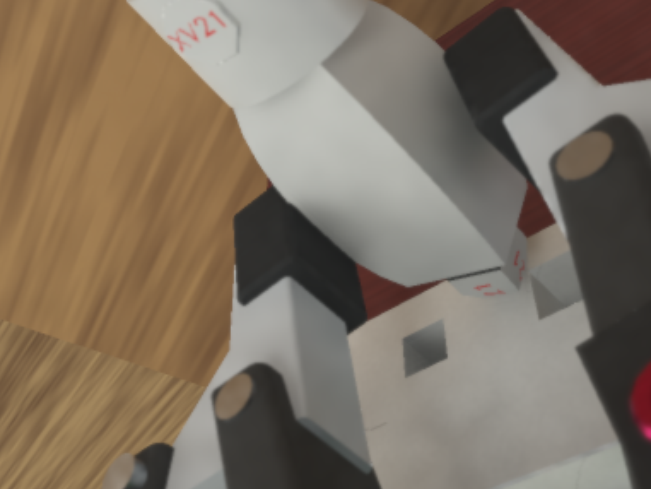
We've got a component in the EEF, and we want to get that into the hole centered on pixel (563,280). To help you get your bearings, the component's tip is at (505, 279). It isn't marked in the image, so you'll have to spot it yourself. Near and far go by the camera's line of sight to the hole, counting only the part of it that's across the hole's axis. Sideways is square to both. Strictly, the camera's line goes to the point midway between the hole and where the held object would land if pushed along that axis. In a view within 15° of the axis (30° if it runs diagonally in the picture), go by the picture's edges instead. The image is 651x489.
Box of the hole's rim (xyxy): [528, 241, 602, 320]
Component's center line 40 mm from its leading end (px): (277, 33)
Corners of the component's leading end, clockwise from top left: (493, 267), (527, 259), (519, 291), (484, 298)
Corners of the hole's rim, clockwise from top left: (528, 270), (587, 241), (602, 290), (539, 320)
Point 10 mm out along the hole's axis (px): (508, 226)
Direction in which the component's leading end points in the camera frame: [0.68, 0.68, 0.27]

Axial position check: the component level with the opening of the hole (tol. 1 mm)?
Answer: Yes
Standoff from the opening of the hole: 0 mm
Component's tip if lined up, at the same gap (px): (561, 278)
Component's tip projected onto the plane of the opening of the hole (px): (508, 281)

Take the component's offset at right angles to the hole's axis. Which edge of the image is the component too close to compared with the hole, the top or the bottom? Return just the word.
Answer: bottom

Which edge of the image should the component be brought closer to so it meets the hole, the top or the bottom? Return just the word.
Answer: top

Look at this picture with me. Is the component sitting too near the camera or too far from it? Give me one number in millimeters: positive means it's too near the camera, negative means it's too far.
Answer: -6 mm

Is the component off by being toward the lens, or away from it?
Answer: Away from the lens, 6 mm.

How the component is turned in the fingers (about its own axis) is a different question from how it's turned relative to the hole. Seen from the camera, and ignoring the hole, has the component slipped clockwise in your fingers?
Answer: Yes

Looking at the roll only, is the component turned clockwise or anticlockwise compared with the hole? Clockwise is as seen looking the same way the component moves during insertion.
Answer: Clockwise

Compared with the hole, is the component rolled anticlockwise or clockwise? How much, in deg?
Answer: Clockwise, 19°

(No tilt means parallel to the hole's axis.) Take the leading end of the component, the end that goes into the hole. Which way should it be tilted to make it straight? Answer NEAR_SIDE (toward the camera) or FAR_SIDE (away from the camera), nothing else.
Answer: FAR_SIDE

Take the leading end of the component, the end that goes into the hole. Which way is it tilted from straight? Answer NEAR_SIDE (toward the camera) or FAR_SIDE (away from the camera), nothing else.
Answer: NEAR_SIDE

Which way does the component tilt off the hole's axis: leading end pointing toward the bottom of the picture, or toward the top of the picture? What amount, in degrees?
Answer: Down, 3°

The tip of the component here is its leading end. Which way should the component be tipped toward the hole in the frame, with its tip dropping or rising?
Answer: rising
